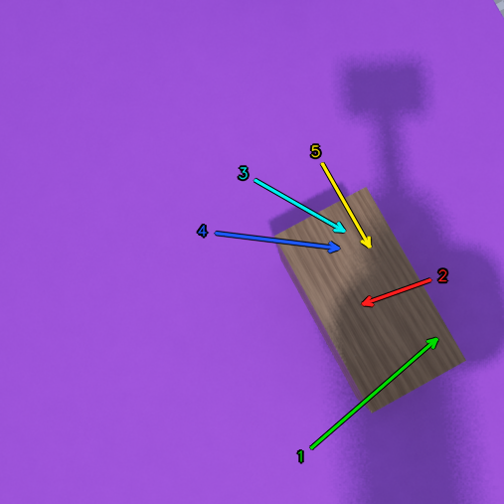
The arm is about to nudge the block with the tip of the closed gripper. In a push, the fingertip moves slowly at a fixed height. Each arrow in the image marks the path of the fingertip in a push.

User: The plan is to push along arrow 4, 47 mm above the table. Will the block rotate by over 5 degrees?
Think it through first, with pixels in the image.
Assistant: The push goes from [216, 233] to [337, 248].
In the image, it goes mostly right.
The center of mass is at [360, 303].
The push's line passes above the center of mass.
Pushing right, above the center of mass, turns it clockwise.
Answer: Yes
